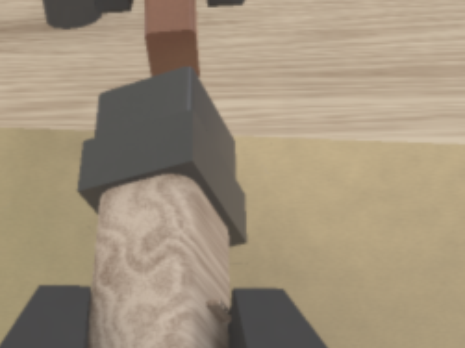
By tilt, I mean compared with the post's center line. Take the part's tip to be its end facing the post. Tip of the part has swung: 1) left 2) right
2
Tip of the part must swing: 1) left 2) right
1
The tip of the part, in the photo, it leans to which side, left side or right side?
right
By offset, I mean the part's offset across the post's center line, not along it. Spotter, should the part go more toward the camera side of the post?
Yes
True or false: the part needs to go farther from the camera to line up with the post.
False
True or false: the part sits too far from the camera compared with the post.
True
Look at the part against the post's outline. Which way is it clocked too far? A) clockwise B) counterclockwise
B
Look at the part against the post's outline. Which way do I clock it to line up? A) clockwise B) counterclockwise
A
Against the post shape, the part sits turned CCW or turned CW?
CCW
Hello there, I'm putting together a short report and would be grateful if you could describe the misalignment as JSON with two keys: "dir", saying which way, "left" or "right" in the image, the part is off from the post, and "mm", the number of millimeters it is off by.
{"dir": "left", "mm": 1.0}
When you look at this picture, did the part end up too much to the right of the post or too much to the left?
left
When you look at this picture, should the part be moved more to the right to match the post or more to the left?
right
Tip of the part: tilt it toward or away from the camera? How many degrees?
Toward, 3°
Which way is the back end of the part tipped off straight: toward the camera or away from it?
The back end is tipped toward the camera.
